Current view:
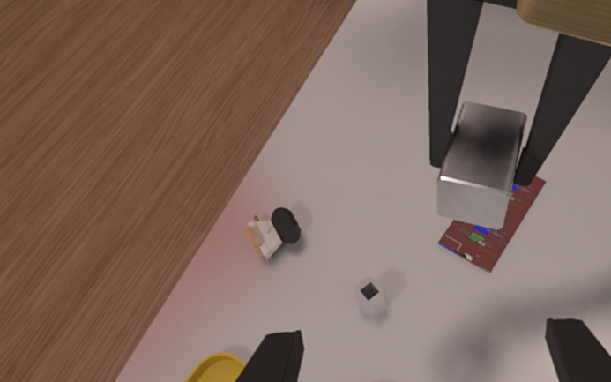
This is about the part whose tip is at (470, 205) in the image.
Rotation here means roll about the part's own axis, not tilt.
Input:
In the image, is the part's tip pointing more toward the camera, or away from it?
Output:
toward
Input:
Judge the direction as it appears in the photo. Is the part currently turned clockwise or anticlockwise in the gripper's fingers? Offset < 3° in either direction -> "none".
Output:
anticlockwise
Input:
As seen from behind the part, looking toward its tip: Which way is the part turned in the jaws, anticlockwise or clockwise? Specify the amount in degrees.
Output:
clockwise, 10°
